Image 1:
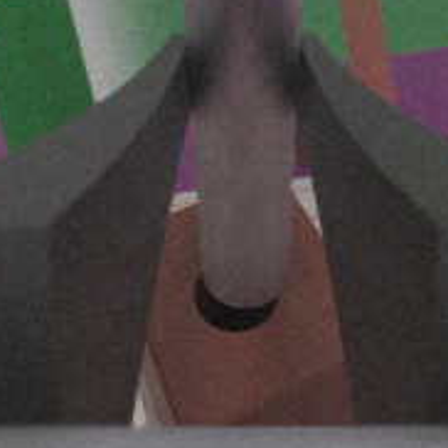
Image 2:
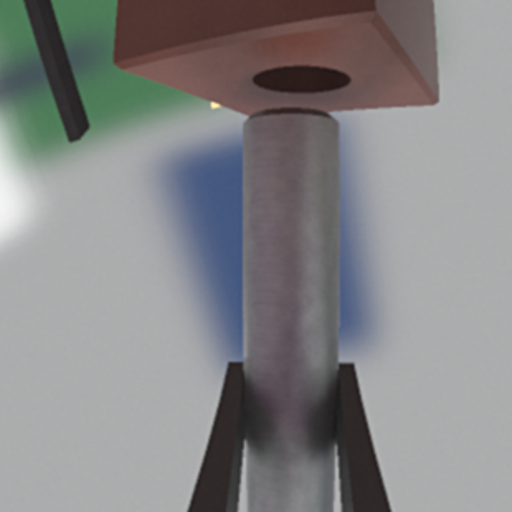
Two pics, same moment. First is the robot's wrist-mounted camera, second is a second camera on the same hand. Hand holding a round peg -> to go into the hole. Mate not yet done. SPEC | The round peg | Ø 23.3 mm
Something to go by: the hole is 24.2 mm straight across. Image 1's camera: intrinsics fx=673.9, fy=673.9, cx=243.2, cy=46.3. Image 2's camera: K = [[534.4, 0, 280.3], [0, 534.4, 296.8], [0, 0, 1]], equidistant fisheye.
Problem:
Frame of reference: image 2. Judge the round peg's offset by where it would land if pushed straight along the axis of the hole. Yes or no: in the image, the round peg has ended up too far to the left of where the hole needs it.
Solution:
Yes
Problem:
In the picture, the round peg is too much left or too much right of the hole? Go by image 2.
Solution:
Too much left
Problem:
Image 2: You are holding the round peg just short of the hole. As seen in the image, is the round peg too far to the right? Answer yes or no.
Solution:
No
